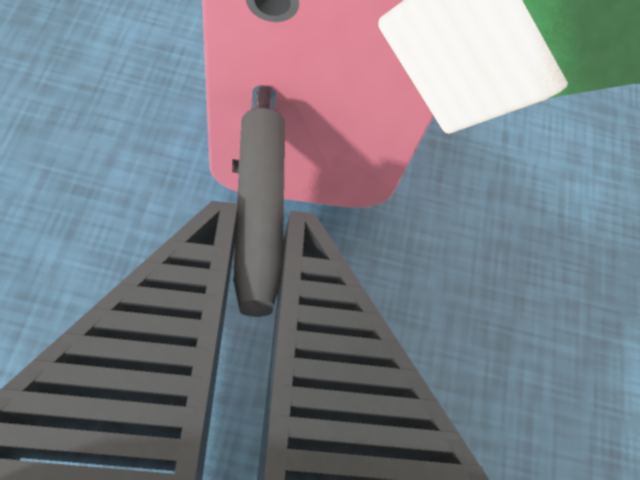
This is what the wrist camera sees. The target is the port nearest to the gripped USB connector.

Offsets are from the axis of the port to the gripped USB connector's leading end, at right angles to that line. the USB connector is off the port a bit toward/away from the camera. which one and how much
toward, 2.6 mm
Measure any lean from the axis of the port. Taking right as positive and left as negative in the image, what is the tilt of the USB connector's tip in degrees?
-5°
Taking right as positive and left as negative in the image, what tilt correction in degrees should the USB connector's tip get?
5°
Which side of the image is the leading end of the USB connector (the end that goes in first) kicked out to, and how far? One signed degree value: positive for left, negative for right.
5°
